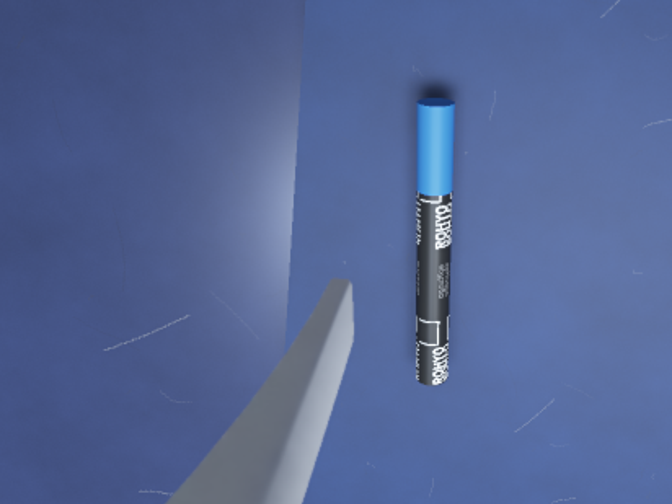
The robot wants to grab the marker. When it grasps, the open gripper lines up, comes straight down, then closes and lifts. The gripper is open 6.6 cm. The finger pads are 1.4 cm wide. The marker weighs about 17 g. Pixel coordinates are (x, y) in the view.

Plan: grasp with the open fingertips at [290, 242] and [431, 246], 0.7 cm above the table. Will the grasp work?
No
